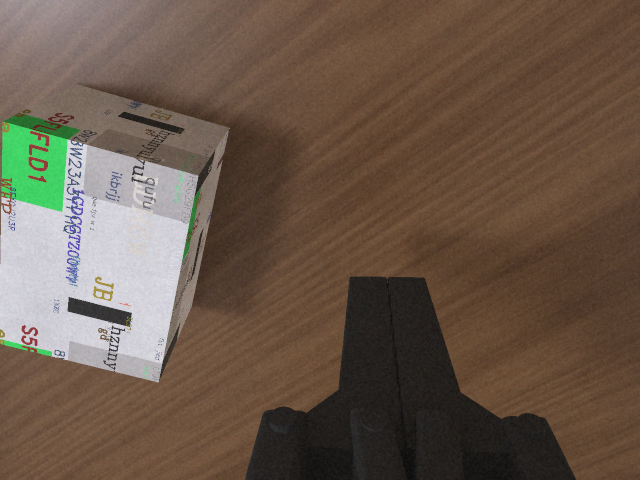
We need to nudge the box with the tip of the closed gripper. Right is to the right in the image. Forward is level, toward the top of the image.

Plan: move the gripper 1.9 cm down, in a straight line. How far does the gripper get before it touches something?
All the way
